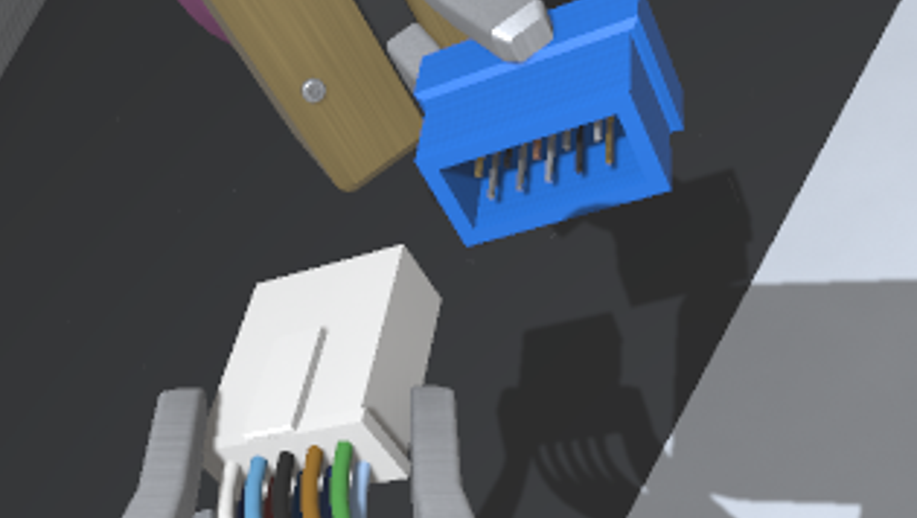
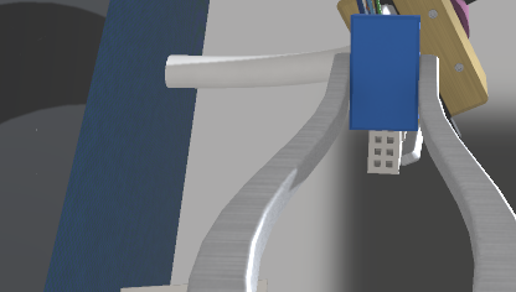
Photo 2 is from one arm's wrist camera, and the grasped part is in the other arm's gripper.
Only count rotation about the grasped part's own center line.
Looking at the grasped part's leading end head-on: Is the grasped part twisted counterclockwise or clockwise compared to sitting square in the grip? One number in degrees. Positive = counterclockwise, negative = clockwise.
-29
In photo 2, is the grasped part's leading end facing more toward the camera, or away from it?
Toward
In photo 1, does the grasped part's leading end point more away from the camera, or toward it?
Away
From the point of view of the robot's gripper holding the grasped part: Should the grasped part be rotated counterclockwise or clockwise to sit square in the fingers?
Clockwise
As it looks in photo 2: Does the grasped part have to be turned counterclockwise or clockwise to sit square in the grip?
Counterclockwise
